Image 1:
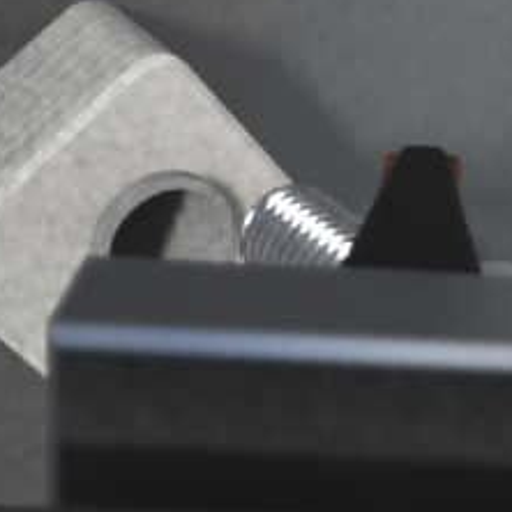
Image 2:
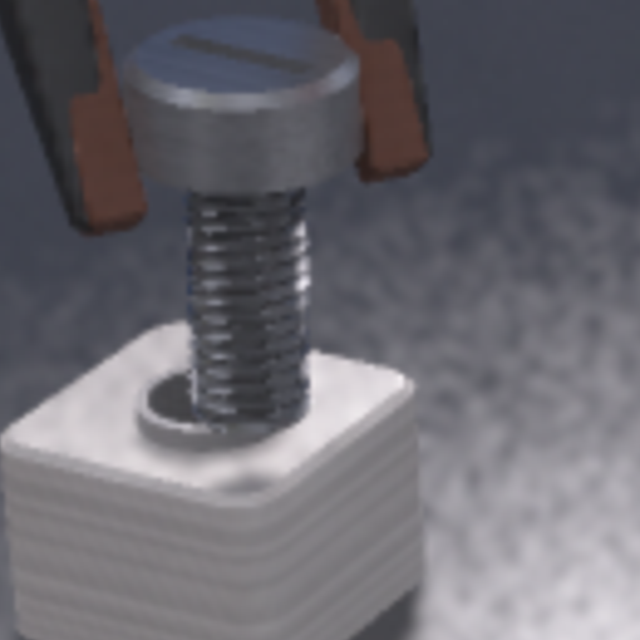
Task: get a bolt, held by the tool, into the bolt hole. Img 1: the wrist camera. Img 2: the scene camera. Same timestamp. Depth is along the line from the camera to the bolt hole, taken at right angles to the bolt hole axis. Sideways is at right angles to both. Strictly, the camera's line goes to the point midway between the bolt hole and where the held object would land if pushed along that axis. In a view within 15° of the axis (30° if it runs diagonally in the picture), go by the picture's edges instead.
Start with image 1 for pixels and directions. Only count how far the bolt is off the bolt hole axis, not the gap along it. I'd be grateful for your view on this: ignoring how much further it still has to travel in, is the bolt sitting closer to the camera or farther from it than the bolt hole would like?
farther
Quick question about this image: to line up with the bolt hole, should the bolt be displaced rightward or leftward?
It should be displaced leftward.
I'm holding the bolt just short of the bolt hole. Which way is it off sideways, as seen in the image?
Right.
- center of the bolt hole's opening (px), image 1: (167, 246)
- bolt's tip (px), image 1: (284, 231)
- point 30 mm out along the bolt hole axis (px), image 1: (292, 382)
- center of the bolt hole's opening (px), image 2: (213, 395)
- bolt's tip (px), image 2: (251, 412)
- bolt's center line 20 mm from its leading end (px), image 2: (246, 228)
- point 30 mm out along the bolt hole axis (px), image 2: (190, 127)
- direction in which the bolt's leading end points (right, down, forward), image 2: [-0.04, 0.92, 0.40]
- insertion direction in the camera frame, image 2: [0.00, 0.90, 0.43]
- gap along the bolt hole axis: 3.7 mm
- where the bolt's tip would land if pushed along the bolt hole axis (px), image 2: (253, 444)
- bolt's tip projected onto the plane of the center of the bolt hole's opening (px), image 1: (270, 218)
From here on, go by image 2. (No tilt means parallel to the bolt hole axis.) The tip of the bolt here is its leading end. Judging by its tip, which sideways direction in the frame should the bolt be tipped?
Right
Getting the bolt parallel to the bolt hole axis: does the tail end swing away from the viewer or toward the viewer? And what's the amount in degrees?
toward, 1°
